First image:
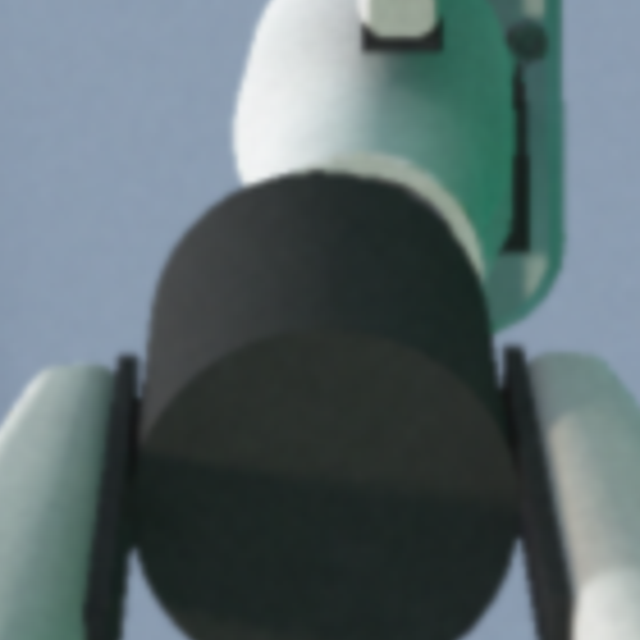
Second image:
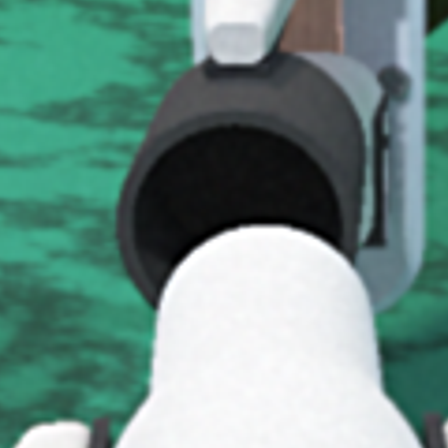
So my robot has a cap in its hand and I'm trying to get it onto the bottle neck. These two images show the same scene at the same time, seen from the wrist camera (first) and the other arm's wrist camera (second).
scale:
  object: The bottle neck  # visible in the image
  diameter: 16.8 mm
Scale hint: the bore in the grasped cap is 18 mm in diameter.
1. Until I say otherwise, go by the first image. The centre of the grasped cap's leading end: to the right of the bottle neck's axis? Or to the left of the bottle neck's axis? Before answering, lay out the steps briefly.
Leading end at (319,329), bottle neck at (362,273)
Gap along the axis ≈ 17.8 mm
Pushed straight on, it lands at (330,241)
Its miss has a component of 35.9 px to the left
Scale that way ≈ 14.8 px/mm
Offset = 35.9 / 14.8 = 2.4 mm
So: left

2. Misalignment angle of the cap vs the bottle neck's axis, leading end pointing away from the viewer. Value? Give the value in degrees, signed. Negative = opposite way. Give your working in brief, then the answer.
Leading end at (319,329)
20 mm back along its center line: (323,474)
If it were straight, that would be at (304,449)
The difference has a component of 22.8 px away from the viewer
At about 17.44 px/mm, that's 22.8 / 17.44 = 1.3 mm
Its rear end leans asin(1.3 / 20) = 4° that way, so its leading end points toward the viewer
So: -4

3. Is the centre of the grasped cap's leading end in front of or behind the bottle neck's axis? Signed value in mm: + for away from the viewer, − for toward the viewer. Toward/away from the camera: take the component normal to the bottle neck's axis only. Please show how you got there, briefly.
The first image: leading end at (319,329), bottle neck at (362,273)
The second image: leading end at (237,227), bottle neck at (265,328)
Let g be the gap along the axis, d the offset away from the first image's camera, and s the offset to the right in the first image
s ≈ -2.4 mm
In the first image it looks 3.6 mm out along the axis: 0.31 g + 0.95 d + 0.02 s = 3.6
In the second image it looks 8.5 mm out along the axis: 0.37 g + 0.12 d - 0.92 s = 8.5
Solving: g = 17.6 mm, d = -1.9 mm
So: -1.9

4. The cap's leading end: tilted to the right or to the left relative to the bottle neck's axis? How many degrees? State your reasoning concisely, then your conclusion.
Leading end at (319,329)
20 mm back along its center line: (323,474)
If it were straight, that would be at (304,449)
The difference has a component of 21.6 px to the right
At about 18.22 px/mm, that's 21.6 / 18.22 = 1.2 mm
Its rear end leans asin(1.2 / 20) = 3° that way, so its leading end points to the left
So: left, 3°

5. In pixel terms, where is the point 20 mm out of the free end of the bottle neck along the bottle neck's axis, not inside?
(354,376)

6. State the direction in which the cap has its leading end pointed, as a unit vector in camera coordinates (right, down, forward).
[0.02, -0.20, 0.98]

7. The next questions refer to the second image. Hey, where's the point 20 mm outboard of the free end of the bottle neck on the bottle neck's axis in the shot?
(263,242)

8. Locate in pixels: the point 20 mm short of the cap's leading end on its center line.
(253,167)

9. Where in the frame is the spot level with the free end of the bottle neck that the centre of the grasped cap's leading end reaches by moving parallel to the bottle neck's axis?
(235,302)

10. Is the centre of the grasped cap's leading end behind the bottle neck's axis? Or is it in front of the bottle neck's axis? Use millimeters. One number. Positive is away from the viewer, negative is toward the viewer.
-2.1

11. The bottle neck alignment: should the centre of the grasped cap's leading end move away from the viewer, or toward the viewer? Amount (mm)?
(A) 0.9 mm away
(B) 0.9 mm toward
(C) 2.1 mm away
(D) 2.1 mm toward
C

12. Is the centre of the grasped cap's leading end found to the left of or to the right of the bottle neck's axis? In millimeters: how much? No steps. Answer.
left, 2.3 mm

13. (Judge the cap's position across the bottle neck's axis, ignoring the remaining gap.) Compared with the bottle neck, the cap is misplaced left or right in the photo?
Left
